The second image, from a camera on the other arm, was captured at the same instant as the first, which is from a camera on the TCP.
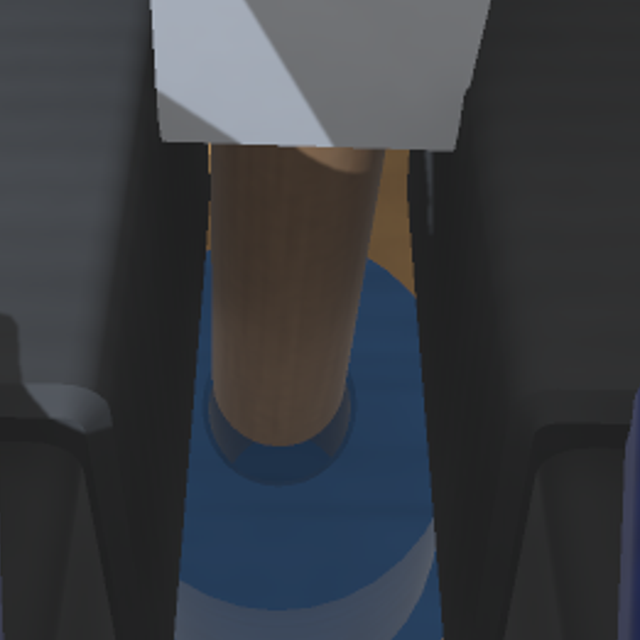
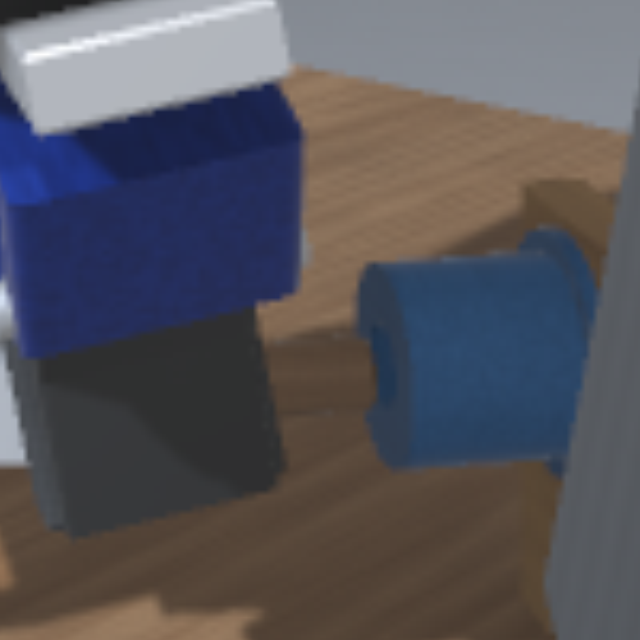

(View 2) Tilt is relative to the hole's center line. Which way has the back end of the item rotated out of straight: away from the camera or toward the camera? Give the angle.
Away from the camera, 3°
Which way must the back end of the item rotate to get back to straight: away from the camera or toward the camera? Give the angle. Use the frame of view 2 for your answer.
Toward the camera, 3°
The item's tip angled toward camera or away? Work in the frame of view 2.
toward
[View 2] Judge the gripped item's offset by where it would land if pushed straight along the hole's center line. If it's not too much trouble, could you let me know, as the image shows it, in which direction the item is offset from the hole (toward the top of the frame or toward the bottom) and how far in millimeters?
Toward the bottom of the frame, 1 mm
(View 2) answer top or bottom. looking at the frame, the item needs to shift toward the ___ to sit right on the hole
top
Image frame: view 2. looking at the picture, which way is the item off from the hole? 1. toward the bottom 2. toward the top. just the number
1
